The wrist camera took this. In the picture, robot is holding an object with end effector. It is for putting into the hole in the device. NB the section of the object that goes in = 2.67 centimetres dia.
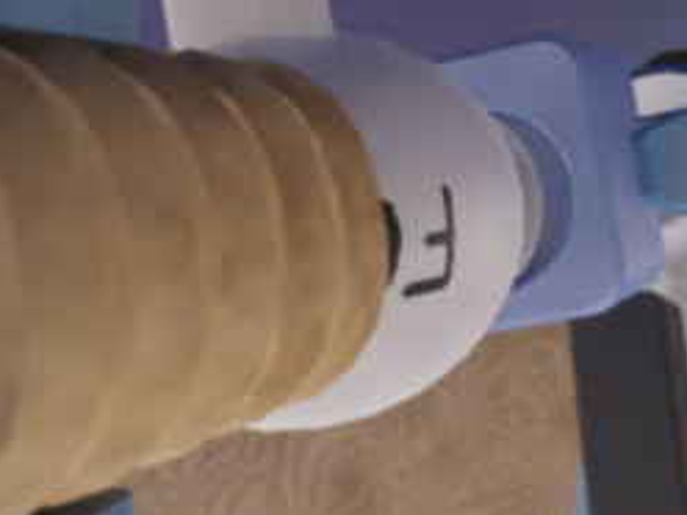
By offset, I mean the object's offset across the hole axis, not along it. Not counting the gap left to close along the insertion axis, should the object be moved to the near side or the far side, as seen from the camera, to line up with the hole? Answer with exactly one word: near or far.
far
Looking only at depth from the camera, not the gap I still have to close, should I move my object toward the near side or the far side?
Toward the far side.
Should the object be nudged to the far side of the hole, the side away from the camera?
Yes
